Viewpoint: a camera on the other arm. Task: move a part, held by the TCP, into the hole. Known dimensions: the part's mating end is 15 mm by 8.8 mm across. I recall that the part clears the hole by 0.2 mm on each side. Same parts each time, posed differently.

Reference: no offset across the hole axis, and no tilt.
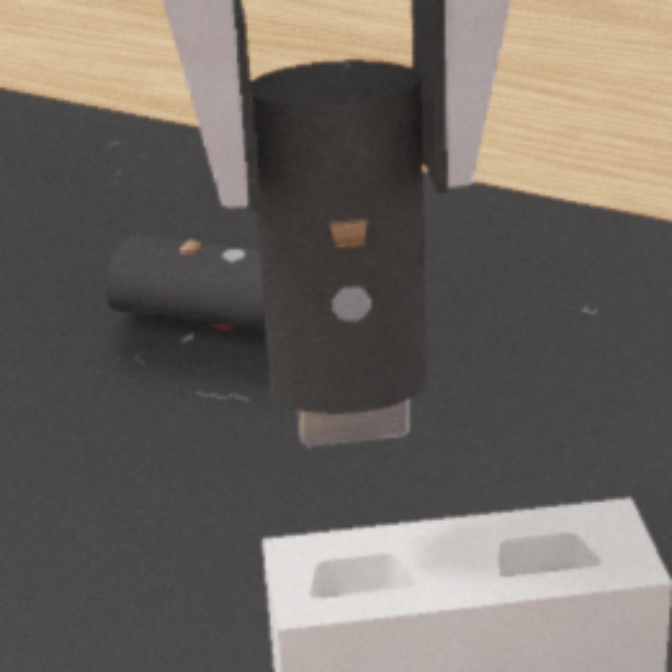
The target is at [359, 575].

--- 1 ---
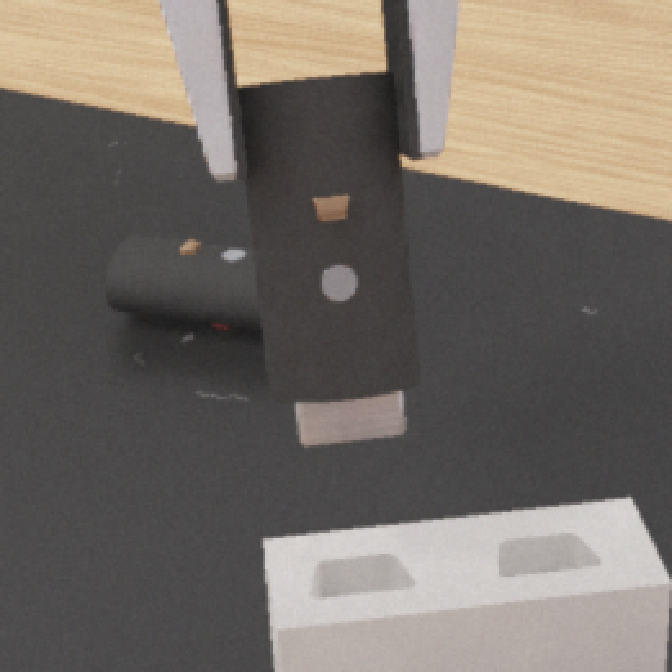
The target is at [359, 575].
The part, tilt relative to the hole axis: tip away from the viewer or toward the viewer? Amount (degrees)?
toward, 18 degrees

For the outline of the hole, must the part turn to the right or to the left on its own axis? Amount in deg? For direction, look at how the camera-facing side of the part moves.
0 degrees

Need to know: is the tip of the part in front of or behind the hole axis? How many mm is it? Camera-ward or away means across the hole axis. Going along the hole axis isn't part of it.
behind, 5.0 mm

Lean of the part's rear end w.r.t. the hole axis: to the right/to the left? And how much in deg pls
left, 3 degrees

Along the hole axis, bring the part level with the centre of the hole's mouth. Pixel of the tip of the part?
[356, 555]

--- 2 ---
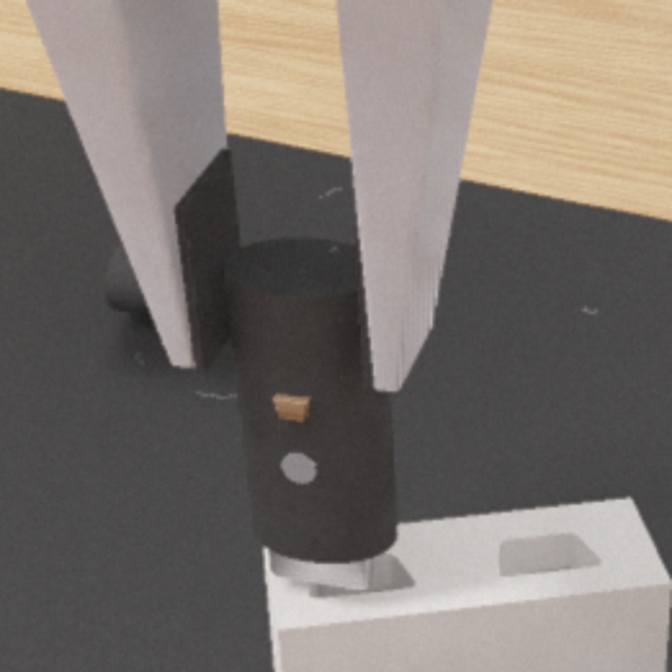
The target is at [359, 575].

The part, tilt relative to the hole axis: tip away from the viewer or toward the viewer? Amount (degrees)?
away, 3 degrees

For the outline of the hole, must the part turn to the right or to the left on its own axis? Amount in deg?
right, 25 degrees

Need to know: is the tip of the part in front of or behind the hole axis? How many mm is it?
in front, 0.9 mm

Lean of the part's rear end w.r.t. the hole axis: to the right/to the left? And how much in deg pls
left, 1 degree

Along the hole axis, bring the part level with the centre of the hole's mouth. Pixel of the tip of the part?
[328, 580]

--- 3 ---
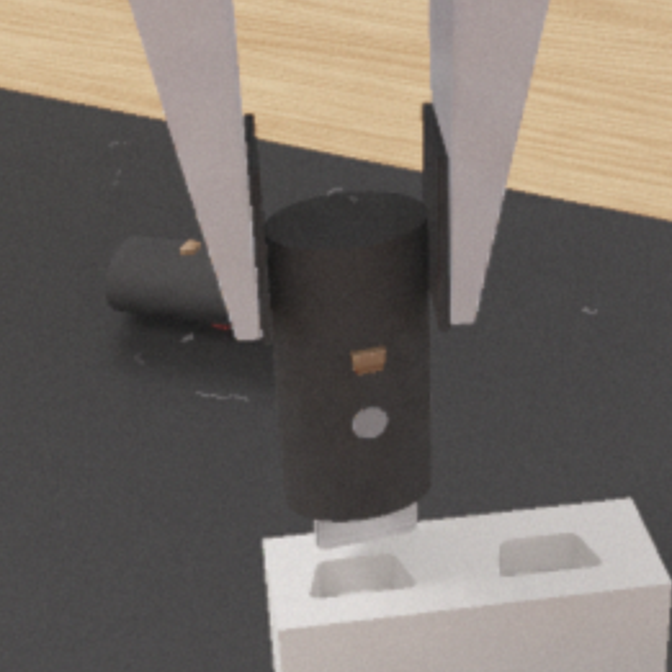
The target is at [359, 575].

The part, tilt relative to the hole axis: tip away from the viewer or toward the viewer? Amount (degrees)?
away, 3 degrees

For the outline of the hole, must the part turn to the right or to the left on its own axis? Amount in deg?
left, 8 degrees

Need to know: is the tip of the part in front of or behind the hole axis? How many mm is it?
behind, 2.0 mm

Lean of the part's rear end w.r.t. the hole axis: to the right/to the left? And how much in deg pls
0 degrees

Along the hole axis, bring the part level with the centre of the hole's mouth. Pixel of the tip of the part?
[362, 566]

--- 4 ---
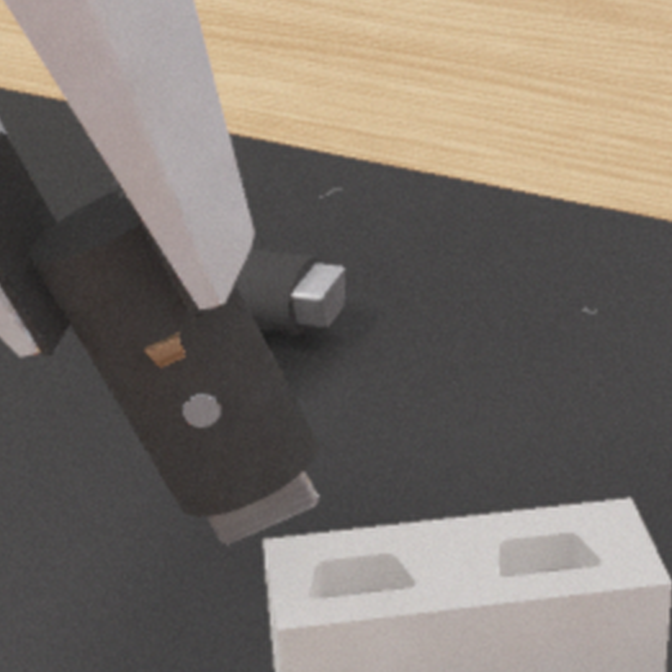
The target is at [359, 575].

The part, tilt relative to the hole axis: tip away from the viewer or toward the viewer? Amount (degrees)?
0 degrees

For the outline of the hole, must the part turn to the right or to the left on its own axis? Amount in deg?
0 degrees

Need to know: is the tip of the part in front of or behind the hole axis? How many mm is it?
in front, 0.9 mm

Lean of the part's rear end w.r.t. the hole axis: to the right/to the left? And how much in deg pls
left, 21 degrees

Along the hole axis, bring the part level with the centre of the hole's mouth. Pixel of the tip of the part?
[275, 584]

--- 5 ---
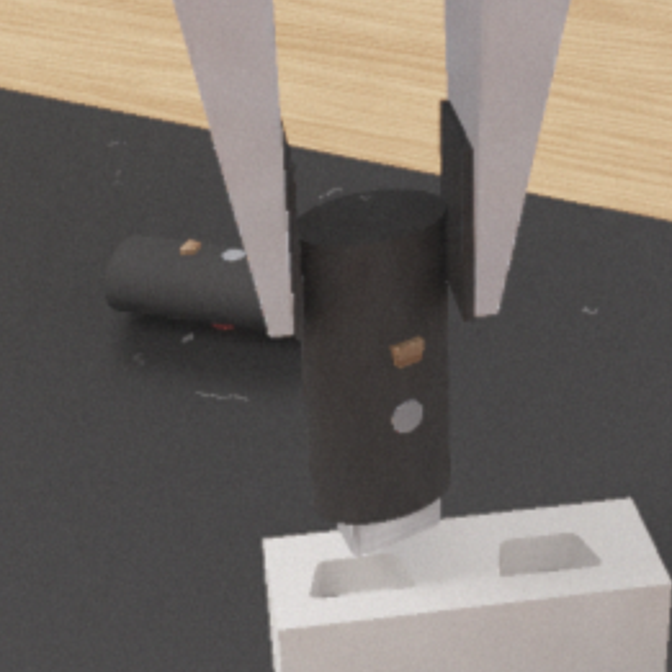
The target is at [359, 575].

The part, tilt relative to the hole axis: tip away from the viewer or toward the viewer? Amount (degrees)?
0 degrees

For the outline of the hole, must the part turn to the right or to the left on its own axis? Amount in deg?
left, 24 degrees

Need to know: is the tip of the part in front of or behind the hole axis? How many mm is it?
behind, 2.5 mm

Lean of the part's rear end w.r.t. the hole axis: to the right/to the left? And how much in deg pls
0 degrees

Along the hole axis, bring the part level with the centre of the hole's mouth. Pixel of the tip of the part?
[384, 563]
